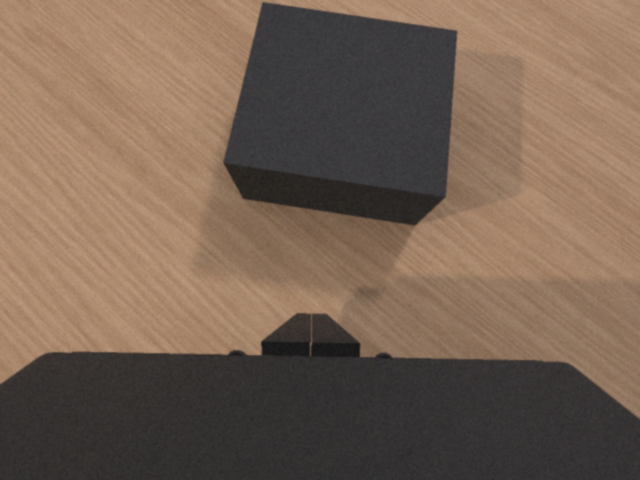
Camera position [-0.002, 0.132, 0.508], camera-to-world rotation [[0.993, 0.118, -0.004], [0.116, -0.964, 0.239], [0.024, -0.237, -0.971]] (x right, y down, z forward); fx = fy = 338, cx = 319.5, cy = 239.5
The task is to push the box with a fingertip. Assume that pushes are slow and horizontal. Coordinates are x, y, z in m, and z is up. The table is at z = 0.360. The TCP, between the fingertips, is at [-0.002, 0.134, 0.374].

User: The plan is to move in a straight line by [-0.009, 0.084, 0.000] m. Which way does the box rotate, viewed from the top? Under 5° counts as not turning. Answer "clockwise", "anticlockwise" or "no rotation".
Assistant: clockwise

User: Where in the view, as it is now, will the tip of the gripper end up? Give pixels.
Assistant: [315, 123]

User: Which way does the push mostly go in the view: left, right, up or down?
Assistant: up

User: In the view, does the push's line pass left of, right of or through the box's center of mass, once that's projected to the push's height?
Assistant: Left of it

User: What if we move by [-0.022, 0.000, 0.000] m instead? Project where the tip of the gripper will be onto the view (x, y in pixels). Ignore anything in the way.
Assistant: [255, 310]
